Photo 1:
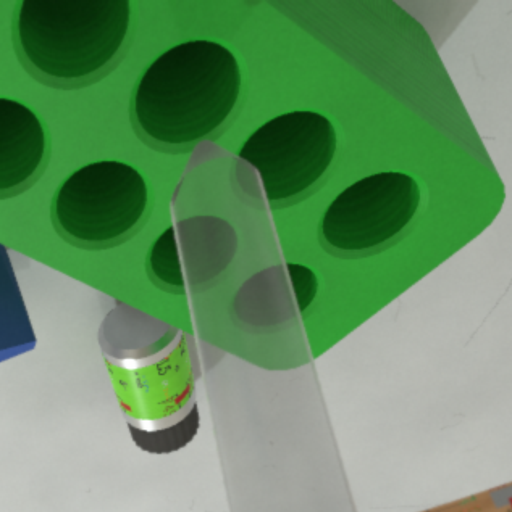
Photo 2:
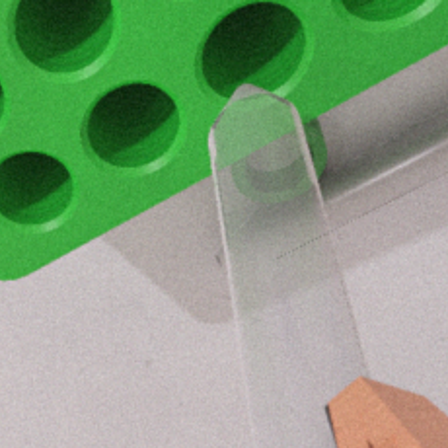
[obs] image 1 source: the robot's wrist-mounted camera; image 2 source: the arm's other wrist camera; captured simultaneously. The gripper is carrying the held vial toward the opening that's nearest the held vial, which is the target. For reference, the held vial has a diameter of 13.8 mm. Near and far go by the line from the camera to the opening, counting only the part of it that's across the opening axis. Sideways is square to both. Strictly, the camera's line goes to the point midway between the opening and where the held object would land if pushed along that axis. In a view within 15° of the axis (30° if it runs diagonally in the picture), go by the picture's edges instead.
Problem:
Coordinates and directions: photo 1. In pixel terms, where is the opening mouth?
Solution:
[188, 99]

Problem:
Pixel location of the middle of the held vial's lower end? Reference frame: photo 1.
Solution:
[203, 150]

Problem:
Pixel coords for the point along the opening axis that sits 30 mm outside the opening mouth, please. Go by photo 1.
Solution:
[215, 217]

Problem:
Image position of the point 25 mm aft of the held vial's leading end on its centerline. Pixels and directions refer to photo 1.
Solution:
[228, 253]

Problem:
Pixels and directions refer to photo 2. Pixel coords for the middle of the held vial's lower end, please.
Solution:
[245, 93]

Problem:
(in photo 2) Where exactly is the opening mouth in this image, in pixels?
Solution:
[253, 57]

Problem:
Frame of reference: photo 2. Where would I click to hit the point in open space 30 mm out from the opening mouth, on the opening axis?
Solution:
[274, 156]

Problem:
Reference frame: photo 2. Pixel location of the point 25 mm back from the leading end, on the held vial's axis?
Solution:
[264, 183]

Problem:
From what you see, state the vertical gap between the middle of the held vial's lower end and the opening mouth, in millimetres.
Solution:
10.9

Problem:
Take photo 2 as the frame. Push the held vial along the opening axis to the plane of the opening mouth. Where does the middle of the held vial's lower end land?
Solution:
[238, 60]

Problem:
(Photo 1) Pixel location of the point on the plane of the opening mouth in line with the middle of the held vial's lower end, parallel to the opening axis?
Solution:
[194, 110]

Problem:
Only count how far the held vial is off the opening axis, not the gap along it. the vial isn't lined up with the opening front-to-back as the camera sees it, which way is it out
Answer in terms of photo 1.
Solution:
back, away from the camera

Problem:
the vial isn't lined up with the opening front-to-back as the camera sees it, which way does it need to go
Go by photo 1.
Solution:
forward, toward the camera

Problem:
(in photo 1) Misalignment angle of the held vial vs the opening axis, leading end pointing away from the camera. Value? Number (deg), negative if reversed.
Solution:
1

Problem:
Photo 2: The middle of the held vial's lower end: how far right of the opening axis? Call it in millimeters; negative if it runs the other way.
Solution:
-2.4

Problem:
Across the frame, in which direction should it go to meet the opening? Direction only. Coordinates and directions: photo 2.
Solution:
right
